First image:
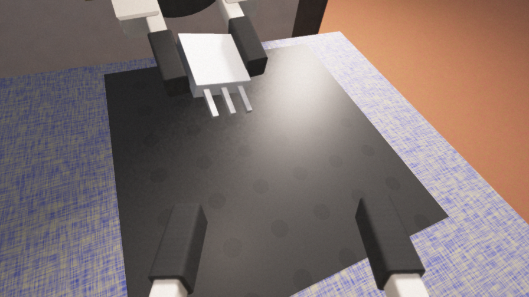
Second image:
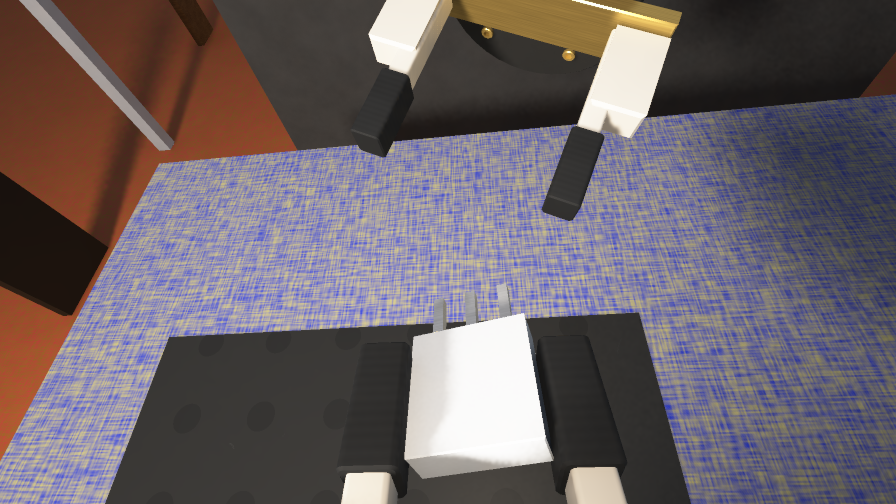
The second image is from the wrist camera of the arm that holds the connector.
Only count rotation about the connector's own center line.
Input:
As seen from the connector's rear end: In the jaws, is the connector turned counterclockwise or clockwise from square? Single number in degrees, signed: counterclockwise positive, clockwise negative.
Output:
15

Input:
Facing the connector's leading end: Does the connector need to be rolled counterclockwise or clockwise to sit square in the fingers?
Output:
counterclockwise

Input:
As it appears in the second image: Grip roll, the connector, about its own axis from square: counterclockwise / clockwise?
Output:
counterclockwise
